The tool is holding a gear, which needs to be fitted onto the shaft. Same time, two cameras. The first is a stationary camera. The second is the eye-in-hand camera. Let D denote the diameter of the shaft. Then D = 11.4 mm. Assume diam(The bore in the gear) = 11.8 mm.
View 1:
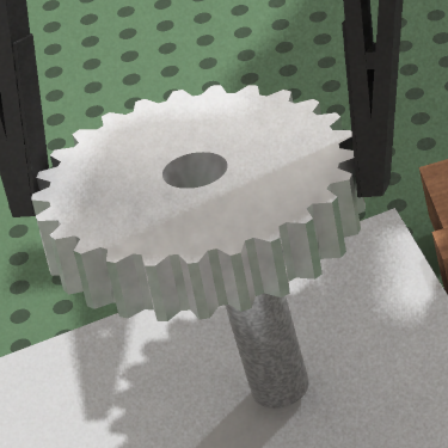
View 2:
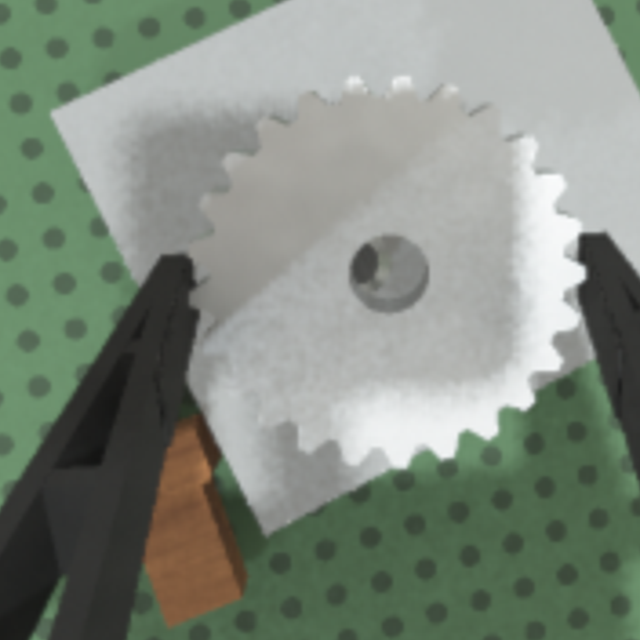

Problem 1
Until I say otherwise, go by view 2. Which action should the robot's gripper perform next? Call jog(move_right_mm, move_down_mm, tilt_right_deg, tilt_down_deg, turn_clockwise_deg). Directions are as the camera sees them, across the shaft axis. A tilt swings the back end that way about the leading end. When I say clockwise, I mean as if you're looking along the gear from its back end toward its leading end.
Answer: jog(-5.0, 0.1, 1, -8, 0)
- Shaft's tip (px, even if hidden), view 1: [240, 250]
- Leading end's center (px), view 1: [206, 224]
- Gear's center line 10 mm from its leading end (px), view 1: [196, 178]
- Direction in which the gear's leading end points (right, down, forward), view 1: [0.08, 0.82, 0.56]
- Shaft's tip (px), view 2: [356, 262]
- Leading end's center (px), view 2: [388, 262]
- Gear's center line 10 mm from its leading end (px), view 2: [389, 272]
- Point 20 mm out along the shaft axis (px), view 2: [357, 263]
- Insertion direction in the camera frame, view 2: [-0.12, 0.06, 0.99]
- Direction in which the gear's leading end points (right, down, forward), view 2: [-0.10, -0.09, 0.99]
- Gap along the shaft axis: 7.1 mm
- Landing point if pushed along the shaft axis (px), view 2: [387, 261]
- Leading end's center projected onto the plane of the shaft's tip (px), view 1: [214, 252]
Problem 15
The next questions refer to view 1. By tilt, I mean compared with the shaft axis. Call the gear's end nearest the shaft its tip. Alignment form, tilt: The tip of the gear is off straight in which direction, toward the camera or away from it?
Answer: The tip is off straight by 7° toward the camera.
